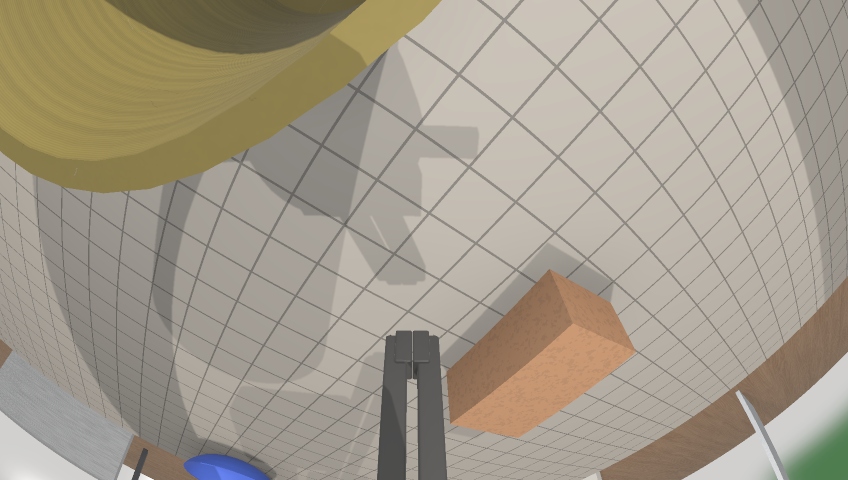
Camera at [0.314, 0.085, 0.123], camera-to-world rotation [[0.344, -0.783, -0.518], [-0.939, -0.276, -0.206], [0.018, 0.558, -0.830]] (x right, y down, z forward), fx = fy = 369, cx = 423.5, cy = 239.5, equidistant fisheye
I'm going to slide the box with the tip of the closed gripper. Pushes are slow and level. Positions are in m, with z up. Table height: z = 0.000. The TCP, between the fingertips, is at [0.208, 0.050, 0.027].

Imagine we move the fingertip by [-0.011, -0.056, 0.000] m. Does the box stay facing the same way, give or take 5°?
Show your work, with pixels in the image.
The push goes from [412, 340] to [520, 376].
In the image, it goes mostly right.
The center of mass is at [533, 365]. Projected to the push's height, it's at [538, 382].
The push's line passes through the center of mass.
Pushing right, through the center of mass, slides it with almost no turn.
Answer: Yes.

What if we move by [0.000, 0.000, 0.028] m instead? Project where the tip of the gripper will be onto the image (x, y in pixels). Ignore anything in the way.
[412, 399]

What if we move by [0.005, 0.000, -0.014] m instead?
[416, 306]
